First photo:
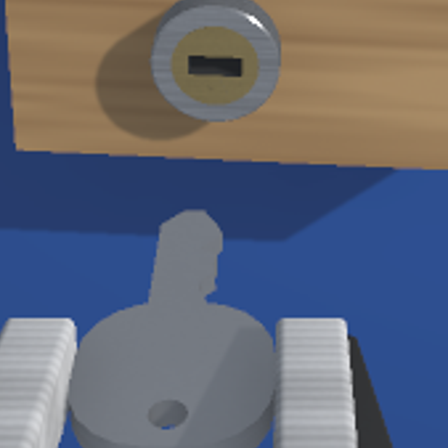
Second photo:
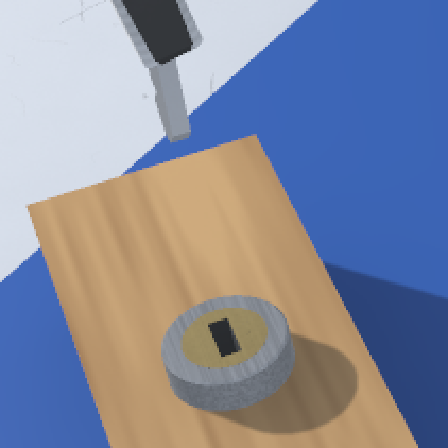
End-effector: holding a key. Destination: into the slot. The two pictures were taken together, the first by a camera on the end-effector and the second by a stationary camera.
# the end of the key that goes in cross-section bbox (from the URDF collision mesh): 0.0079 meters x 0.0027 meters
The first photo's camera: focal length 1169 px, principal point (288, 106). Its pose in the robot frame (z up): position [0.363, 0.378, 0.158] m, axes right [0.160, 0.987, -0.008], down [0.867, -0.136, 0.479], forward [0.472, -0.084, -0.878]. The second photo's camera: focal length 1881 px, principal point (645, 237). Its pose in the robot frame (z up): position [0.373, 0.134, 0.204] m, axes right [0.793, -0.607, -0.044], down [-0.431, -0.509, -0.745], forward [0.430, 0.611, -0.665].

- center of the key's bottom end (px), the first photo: (195, 219)
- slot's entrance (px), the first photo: (215, 66)
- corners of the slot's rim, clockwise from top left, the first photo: (188, 55), (242, 57), (241, 77), (187, 74)
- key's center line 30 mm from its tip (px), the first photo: (173, 389)
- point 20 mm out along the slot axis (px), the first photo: (206, 129)
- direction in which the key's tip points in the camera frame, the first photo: [0.01, -0.51, 0.86]
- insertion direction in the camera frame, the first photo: [0.01, -0.48, 0.88]
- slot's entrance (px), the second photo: (224, 337)
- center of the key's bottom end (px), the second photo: (177, 136)
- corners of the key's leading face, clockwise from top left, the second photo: (165, 134), (183, 129), (188, 137), (170, 143)
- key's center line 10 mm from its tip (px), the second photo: (165, 80)
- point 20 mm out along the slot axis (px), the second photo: (199, 245)
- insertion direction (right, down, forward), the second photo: [0.04, 0.75, 0.67]
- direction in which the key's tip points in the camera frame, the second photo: [0.01, 0.76, 0.65]
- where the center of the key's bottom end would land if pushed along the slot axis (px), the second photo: (230, 335)
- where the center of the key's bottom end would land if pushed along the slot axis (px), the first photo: (215, 72)
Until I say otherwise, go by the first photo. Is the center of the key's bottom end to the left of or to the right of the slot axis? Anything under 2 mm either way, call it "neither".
neither
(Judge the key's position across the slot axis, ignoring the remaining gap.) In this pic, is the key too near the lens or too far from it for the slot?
Too far
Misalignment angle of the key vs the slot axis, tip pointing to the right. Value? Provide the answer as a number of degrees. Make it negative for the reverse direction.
0
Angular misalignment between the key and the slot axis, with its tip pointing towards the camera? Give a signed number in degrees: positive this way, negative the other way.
2
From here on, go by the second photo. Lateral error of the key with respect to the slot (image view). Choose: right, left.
Right
